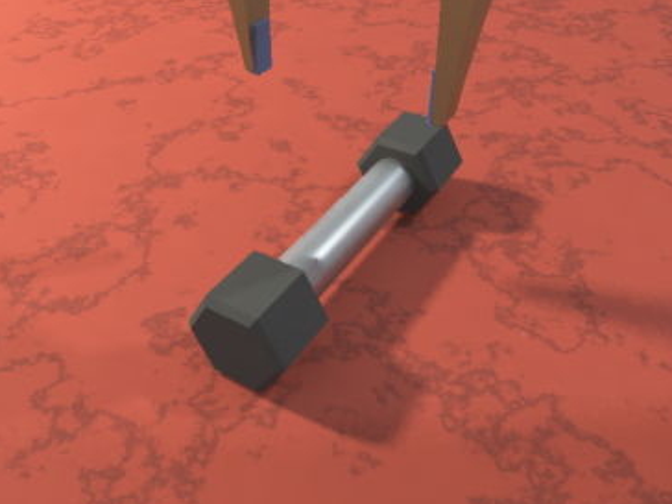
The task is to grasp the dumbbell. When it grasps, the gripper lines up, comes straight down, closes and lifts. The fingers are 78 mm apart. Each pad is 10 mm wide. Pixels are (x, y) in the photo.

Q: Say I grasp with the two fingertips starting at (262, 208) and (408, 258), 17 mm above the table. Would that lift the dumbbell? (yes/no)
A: yes
